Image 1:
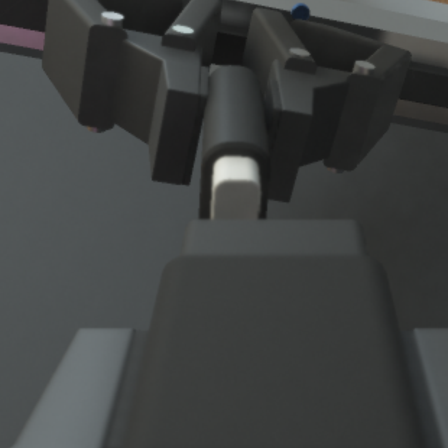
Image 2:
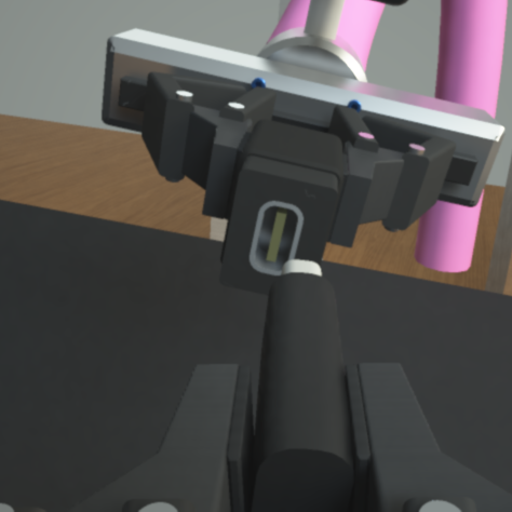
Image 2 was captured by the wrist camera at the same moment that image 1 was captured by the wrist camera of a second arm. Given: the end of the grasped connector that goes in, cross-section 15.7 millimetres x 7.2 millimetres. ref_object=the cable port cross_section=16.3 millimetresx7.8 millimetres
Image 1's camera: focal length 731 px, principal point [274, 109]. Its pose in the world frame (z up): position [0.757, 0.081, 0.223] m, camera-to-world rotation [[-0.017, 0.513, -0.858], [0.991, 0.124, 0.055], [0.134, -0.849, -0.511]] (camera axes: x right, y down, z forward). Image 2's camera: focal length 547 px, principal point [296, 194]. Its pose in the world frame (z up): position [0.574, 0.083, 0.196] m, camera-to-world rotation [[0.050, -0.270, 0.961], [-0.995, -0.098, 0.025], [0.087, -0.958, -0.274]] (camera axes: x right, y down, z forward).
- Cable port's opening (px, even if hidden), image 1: [274, 319]
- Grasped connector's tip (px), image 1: [234, 223]
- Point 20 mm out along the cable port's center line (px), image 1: [274, 232]
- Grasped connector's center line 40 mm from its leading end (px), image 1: [232, 116]
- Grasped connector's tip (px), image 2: [297, 295]
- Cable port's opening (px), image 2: [275, 239]
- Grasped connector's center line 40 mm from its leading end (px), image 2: [298, 480]
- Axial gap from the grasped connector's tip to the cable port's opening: 21.5 mm
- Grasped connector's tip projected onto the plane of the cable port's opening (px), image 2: [303, 242]
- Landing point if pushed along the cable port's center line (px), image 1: [226, 314]
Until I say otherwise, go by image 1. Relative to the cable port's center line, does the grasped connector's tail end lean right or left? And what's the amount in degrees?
Left, 4°
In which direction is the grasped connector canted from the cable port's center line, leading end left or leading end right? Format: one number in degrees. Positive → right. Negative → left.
+4
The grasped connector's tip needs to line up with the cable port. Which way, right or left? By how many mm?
Right, 6.2 mm
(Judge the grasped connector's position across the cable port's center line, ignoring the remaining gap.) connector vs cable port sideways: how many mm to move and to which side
6.2 mm, right
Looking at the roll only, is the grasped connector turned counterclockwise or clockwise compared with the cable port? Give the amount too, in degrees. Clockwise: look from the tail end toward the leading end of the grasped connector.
Counterclockwise, 5°
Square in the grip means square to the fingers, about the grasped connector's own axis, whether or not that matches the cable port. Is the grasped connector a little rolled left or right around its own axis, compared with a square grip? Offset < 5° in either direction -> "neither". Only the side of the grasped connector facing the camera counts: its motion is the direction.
Left
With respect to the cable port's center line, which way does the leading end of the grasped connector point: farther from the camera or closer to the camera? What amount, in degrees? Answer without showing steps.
0°
